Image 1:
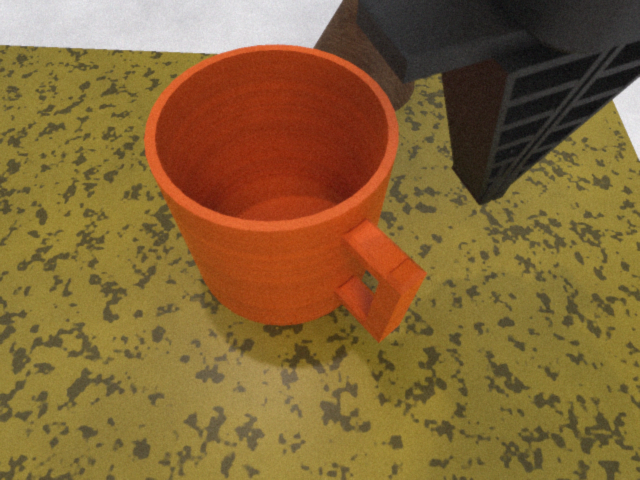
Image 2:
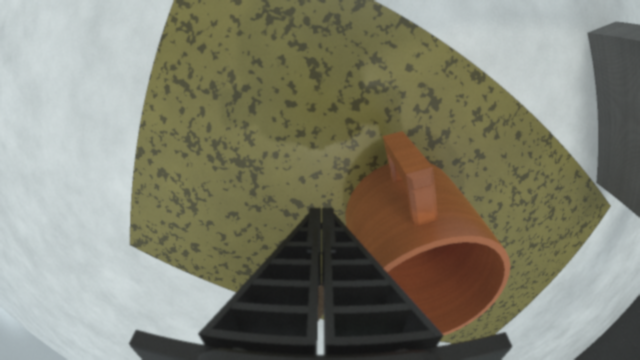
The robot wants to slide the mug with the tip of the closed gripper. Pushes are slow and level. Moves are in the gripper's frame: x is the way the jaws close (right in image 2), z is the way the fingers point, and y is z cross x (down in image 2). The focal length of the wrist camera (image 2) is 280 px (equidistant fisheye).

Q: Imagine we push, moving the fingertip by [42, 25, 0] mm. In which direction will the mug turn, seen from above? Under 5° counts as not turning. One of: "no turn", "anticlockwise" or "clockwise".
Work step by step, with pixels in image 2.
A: The push goes from [321, 224] to [403, 263].
In image 2, it goes mostly right.
The center of mass is at [414, 236]. Projected to the push's height, it's at [430, 276].
The push's line passes through the center of mass.
Pushing right, through the center of mass, slides it with almost no turn.
Answer: no turn

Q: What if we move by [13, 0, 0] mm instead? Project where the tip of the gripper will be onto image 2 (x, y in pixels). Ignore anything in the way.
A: [351, 224]

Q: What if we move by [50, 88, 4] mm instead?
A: [395, 324]

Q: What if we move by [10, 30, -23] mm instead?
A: [343, 306]

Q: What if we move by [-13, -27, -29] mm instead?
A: [278, 208]
